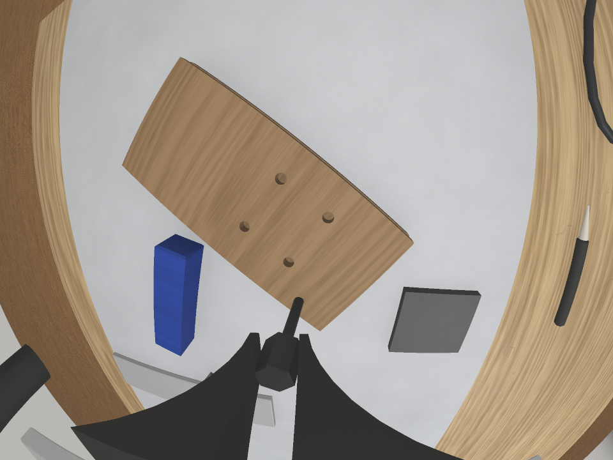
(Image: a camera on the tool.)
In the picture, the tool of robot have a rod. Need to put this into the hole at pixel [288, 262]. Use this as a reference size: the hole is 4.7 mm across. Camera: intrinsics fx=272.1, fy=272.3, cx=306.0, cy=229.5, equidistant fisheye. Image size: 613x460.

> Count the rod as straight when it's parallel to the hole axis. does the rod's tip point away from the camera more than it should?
no
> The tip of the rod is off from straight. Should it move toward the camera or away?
away
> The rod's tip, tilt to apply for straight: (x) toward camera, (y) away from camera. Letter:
y
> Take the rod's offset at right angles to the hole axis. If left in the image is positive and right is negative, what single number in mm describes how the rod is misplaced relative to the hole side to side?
-9.9 mm
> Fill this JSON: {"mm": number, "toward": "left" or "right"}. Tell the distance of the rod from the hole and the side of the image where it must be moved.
{"mm": 9.9, "toward": "left"}
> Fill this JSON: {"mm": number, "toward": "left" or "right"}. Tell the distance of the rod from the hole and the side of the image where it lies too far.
{"mm": 9.9, "toward": "right"}
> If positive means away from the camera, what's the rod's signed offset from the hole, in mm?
+15.5 mm
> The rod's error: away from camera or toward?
Away from the camera.
